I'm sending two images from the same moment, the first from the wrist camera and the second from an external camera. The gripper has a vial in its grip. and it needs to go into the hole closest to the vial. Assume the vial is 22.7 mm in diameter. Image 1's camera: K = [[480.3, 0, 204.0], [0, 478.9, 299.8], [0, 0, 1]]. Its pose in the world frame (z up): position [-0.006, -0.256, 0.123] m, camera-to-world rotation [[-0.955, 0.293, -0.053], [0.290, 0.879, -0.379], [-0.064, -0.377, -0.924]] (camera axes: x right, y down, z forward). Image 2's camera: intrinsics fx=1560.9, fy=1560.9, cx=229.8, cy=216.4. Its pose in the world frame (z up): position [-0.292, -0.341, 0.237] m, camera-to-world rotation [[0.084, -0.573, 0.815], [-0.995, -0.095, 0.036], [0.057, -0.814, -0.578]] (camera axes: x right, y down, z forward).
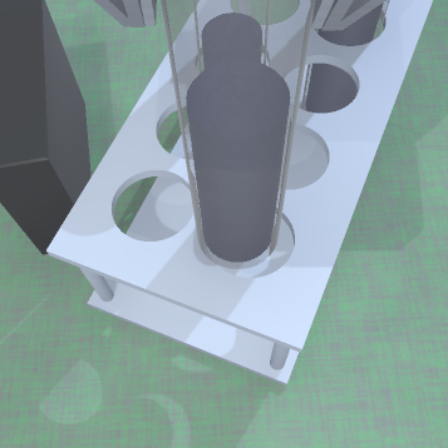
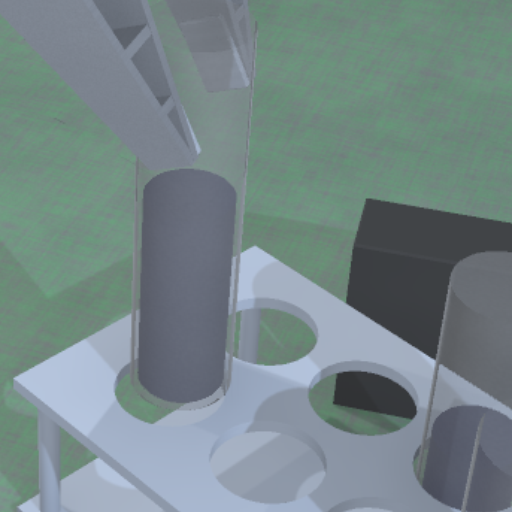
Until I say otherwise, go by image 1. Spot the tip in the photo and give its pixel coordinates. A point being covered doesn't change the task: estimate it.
(237, 234)
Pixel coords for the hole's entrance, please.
(250, 237)
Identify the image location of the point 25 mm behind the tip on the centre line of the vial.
(237, 181)
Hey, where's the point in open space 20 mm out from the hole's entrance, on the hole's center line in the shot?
(252, 197)
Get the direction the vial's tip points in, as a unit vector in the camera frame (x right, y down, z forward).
[0.06, 0.38, 0.92]
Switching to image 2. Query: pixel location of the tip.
(180, 379)
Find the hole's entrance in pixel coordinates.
(169, 388)
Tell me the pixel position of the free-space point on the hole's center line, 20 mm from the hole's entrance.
(173, 318)
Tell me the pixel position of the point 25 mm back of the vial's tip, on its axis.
(184, 291)
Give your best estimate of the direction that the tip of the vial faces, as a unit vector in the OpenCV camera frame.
[-0.06, 0.81, 0.58]
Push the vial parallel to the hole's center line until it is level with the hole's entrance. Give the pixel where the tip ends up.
(180, 380)
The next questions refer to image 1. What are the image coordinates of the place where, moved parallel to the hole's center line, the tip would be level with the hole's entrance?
(237, 235)
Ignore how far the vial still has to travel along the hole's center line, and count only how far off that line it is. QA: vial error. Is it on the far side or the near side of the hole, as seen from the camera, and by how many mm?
Far side, 0.9 mm
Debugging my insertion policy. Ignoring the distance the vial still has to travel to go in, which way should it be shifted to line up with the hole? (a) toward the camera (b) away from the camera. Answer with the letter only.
a
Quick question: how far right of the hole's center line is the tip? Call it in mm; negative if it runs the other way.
-3.5
